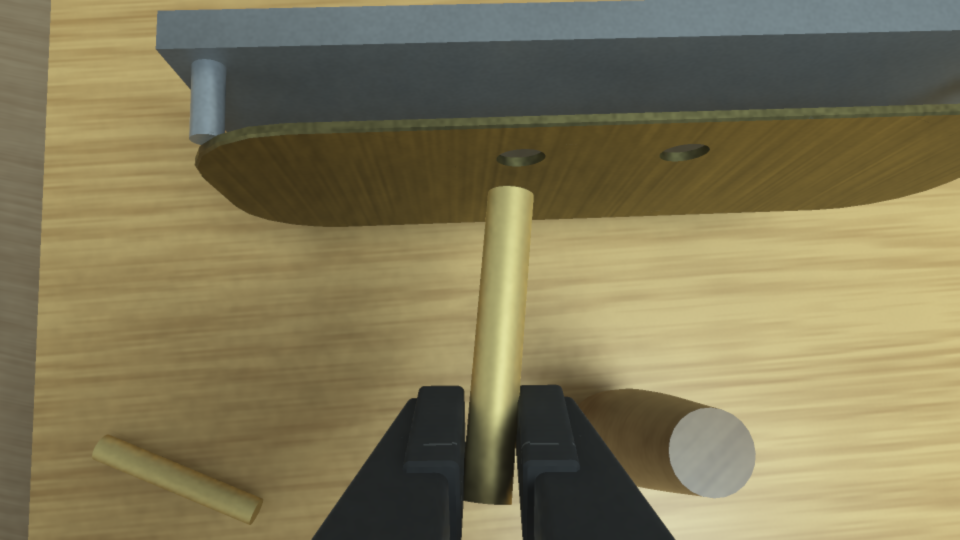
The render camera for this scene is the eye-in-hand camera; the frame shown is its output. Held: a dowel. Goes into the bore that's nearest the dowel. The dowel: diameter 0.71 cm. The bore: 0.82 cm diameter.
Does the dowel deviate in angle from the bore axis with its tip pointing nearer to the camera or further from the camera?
Further
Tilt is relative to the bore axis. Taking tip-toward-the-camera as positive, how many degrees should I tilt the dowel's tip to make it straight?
4 degrees
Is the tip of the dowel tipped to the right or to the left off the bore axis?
Right
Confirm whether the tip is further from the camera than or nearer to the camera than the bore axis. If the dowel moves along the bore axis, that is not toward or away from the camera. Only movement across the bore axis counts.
Nearer
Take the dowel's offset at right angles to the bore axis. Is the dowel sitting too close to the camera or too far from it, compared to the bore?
Too close
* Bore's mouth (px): [520, 158]
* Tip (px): [510, 194]
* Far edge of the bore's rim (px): [521, 166]
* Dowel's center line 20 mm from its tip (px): [500, 322]
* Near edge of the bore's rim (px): [520, 149]
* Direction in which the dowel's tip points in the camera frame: [0.09, -0.96, 0.25]
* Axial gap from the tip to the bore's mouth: 8 mm
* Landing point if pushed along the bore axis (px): [507, 144]
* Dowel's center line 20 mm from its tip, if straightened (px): [518, 324]
